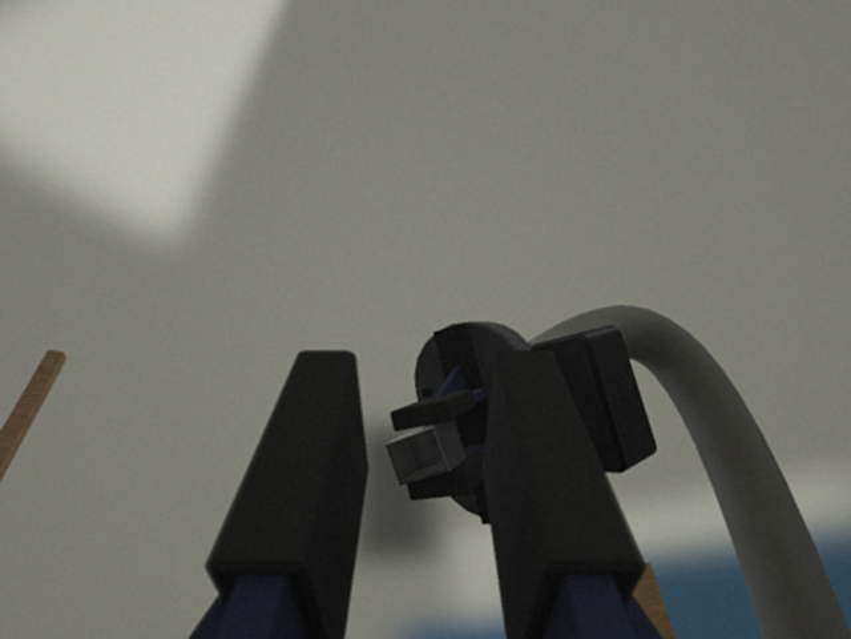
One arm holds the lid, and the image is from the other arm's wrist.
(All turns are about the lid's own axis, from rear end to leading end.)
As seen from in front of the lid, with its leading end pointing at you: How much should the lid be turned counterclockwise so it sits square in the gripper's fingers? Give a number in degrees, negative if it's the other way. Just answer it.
-8
